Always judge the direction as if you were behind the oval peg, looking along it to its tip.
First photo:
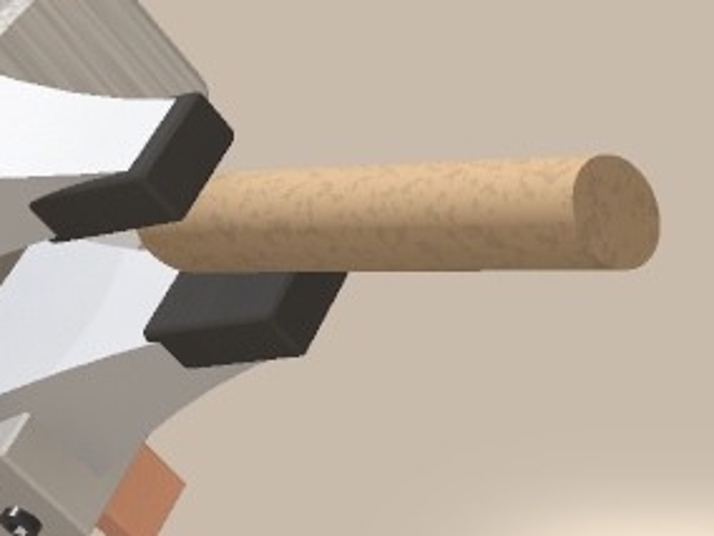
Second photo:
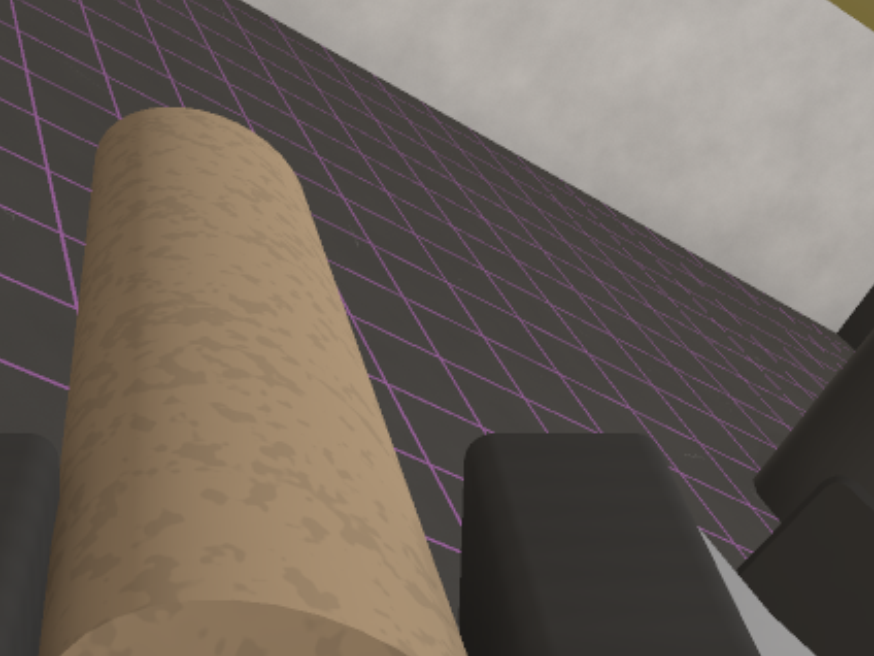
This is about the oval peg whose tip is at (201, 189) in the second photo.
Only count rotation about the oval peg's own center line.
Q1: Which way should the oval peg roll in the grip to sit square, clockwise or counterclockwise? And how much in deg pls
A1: Counterclockwise, 28 deg
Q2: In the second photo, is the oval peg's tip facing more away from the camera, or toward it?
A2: Away
